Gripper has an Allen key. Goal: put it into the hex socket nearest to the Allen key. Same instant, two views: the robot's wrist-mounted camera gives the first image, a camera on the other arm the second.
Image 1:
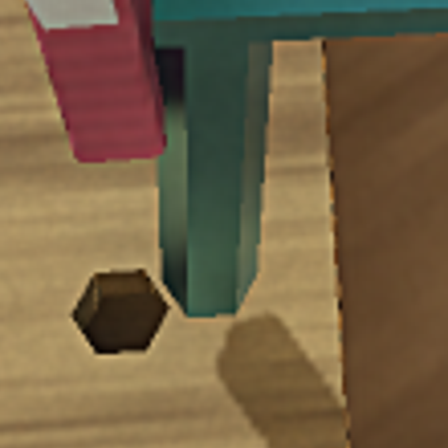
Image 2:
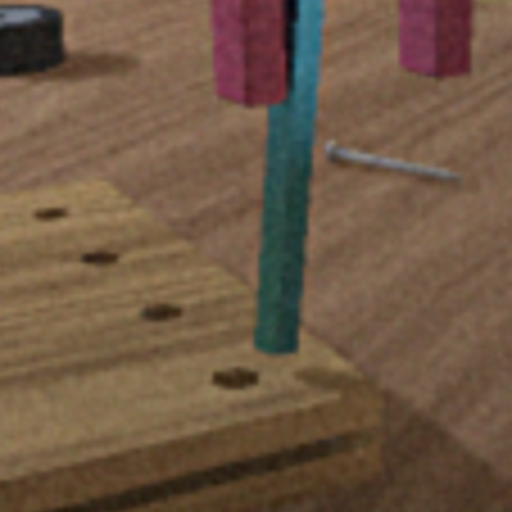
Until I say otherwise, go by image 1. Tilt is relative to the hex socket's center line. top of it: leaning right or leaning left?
right
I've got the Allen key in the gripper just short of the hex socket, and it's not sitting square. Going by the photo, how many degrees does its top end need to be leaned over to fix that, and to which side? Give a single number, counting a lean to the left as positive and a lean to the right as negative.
4.8°
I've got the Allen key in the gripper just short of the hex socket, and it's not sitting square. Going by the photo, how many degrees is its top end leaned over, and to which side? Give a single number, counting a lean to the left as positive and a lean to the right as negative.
-4.8°
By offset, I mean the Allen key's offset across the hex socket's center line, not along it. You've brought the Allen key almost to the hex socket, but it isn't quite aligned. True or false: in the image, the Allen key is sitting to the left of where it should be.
False
